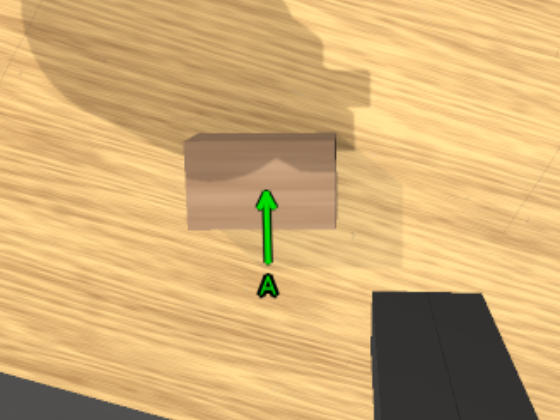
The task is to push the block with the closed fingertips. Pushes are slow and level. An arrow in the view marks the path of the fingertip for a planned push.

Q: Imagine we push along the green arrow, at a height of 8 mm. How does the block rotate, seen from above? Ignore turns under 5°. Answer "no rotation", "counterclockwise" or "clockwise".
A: no rotation
